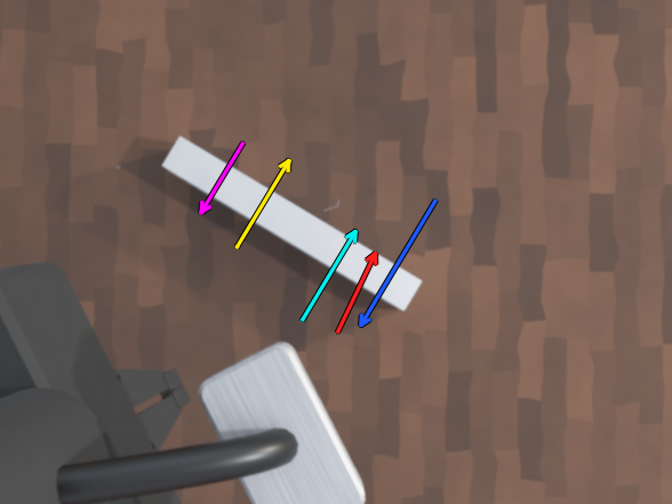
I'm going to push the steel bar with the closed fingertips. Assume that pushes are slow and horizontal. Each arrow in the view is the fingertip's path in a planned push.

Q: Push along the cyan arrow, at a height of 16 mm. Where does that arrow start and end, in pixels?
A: From (302, 319) to (355, 231)

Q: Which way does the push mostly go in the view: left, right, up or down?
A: up

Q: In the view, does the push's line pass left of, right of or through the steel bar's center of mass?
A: Right of it

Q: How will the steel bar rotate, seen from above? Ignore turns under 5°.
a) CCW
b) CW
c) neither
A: a
